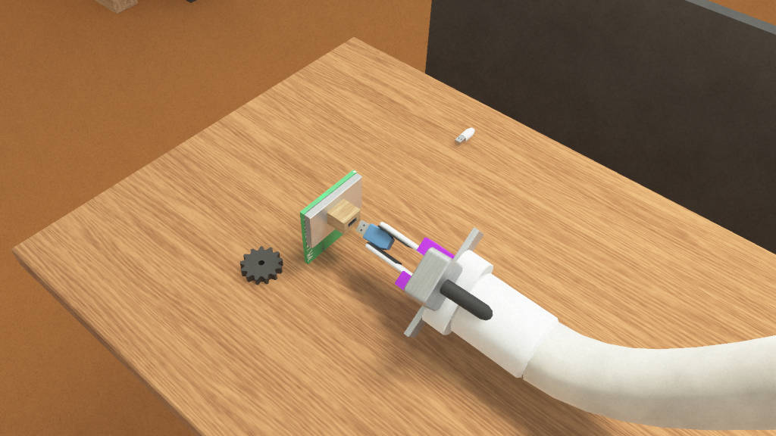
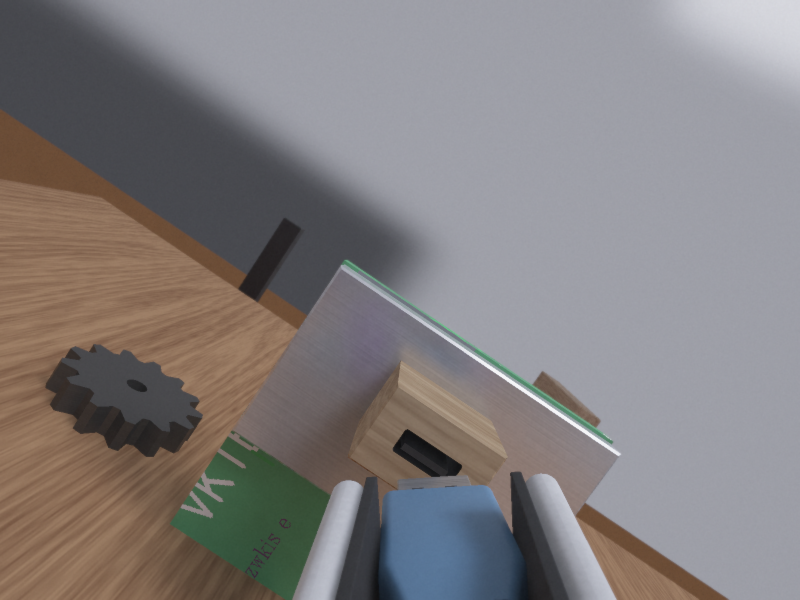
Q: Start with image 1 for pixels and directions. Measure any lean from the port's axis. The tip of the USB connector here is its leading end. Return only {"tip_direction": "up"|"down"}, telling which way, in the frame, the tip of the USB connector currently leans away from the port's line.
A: {"tip_direction": "down"}

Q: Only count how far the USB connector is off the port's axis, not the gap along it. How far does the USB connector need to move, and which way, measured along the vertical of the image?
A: 0.9 mm toward the bottom

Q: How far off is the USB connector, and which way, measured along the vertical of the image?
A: 0.9 mm toward the top

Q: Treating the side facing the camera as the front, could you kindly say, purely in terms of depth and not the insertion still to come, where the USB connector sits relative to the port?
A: Behind it

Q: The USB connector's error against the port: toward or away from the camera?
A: Away

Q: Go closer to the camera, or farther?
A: Closer.

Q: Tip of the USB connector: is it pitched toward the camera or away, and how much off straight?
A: Away, 4°

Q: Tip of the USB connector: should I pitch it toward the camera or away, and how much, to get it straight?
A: Toward, 4°

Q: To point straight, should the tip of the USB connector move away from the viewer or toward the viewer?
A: toward

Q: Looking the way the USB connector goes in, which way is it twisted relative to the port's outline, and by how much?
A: Counterclockwise, 37°
